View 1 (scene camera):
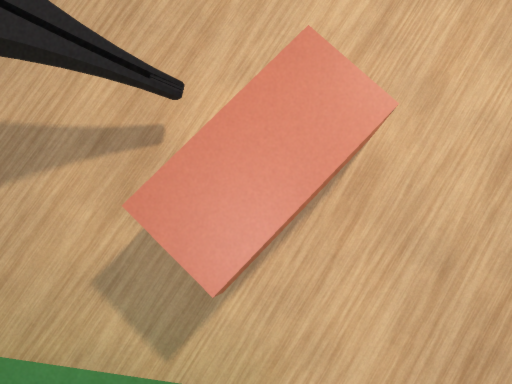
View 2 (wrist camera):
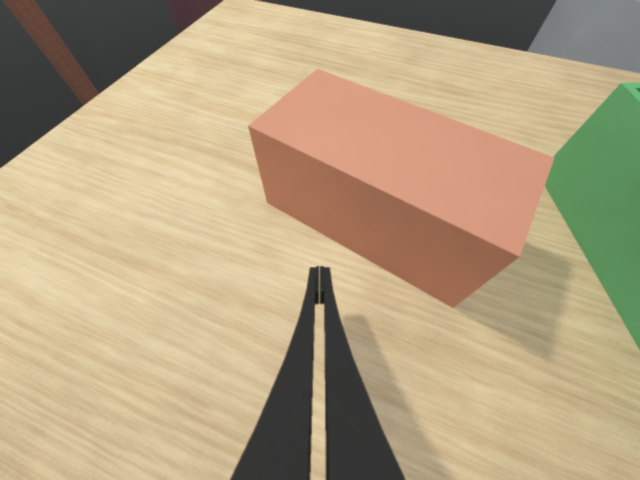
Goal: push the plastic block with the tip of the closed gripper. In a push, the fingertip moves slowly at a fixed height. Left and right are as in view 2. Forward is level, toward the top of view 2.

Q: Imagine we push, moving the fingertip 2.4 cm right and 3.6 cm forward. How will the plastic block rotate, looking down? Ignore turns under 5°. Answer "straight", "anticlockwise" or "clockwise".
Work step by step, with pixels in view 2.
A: The push goes from (319, 272) to (372, 200).
In view 2, it goes mostly up.
The center of mass is at (383, 184).
The push's line passes through the center of mass.
Pushing up, through the center of mass, slides it with almost no turn.
Answer: straight

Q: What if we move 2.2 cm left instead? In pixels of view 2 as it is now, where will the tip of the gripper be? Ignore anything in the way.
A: (264, 272)

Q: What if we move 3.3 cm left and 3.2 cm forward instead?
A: (246, 206)

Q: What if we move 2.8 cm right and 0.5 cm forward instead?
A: (390, 261)

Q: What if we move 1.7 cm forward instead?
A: (319, 235)
